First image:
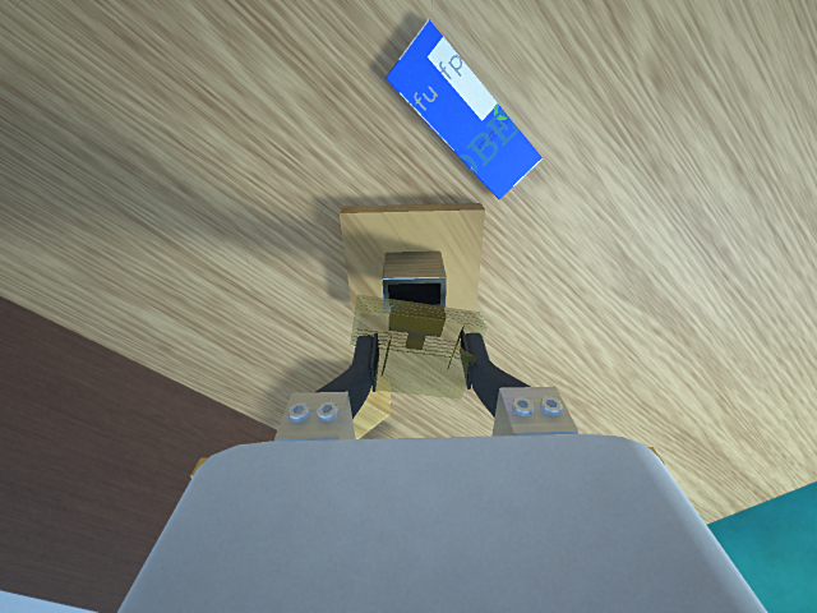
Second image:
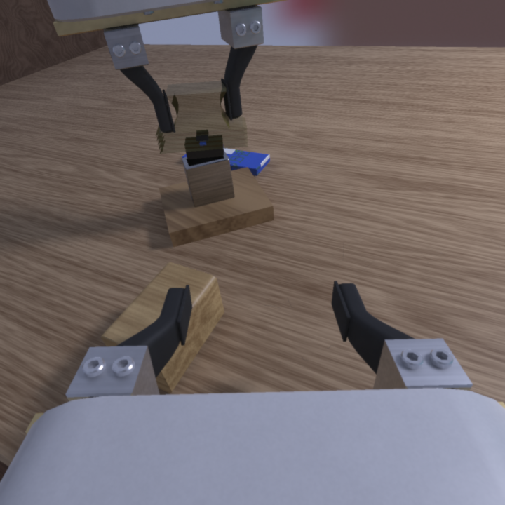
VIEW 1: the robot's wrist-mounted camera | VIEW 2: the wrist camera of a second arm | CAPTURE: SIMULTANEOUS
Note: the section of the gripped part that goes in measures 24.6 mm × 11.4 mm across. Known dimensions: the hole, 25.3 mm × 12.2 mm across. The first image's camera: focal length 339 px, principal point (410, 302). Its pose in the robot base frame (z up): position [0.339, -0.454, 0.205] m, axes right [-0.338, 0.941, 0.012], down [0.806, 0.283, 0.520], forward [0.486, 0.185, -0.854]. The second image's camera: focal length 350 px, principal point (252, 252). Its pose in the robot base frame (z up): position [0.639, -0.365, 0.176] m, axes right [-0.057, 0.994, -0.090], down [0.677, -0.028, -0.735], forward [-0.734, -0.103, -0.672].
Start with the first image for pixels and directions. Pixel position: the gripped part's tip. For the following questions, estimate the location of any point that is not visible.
(415, 312)
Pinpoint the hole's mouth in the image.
(414, 294)
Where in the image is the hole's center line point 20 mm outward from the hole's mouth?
(415, 317)
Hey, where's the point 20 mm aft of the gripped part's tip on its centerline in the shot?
(419, 337)
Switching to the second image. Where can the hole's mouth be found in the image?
(205, 158)
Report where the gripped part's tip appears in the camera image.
(205, 153)
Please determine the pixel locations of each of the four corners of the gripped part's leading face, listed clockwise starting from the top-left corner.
(188, 151), (222, 149), (223, 156), (188, 159)
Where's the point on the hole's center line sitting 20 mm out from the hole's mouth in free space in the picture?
(199, 130)
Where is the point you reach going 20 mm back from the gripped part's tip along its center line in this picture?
(201, 124)
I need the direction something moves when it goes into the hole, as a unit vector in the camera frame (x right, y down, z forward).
[0.09, 0.74, 0.67]
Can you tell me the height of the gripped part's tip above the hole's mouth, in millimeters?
6.2
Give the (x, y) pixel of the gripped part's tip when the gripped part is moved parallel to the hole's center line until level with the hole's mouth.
(207, 162)
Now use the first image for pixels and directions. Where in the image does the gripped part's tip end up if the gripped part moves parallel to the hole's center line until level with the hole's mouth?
(415, 305)
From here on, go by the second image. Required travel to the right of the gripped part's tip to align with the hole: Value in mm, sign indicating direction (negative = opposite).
-1.1
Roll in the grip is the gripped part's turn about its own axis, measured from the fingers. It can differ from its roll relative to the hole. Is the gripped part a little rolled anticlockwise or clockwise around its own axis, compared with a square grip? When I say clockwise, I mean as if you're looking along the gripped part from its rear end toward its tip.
clockwise
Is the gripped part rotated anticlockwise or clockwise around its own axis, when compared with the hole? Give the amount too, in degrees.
13° clockwise
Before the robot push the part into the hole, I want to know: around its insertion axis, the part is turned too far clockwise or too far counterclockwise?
Too far clockwise
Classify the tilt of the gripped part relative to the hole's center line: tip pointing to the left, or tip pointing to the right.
left
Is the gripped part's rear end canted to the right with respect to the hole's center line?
yes
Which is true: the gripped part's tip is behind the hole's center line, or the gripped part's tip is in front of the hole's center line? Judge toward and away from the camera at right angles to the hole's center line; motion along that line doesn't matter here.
in front
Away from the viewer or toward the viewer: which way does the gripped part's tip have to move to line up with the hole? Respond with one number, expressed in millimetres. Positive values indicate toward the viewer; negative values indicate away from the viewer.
-6.1
